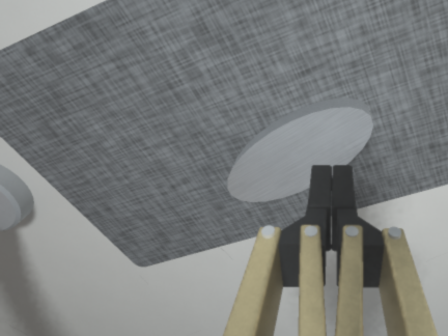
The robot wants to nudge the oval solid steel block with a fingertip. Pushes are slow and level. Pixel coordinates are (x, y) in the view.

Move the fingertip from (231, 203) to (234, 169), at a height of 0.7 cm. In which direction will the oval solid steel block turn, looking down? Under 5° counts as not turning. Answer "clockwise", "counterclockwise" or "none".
clockwise
